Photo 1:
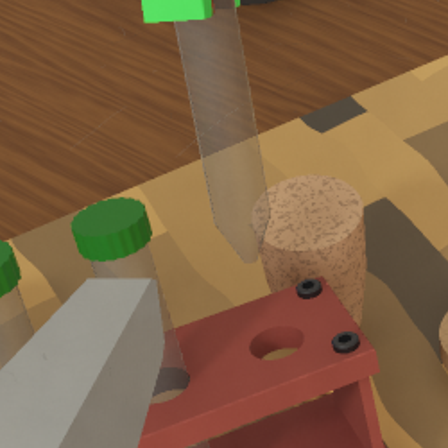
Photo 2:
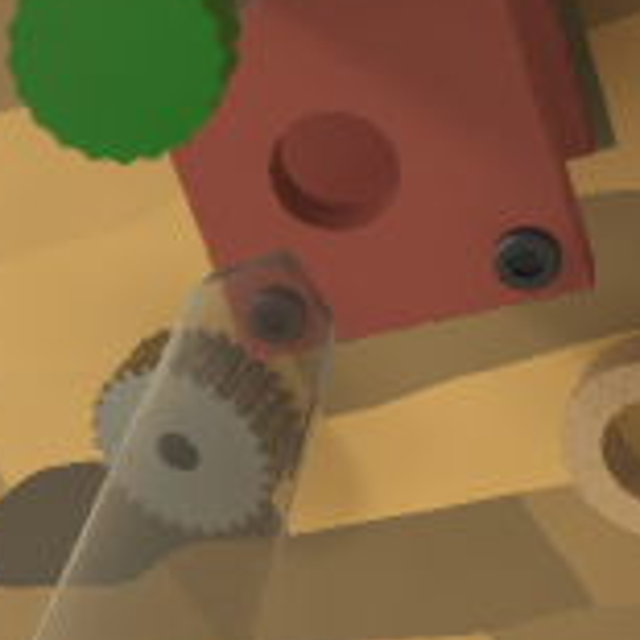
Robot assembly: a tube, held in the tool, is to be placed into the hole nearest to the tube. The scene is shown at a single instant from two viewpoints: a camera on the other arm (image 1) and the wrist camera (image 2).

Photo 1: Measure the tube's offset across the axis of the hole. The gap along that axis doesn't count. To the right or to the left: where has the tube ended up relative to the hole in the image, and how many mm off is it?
To the left, 1 mm

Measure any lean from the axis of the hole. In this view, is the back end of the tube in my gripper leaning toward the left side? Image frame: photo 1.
No

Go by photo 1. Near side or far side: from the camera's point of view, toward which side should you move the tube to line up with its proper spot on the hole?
Far side
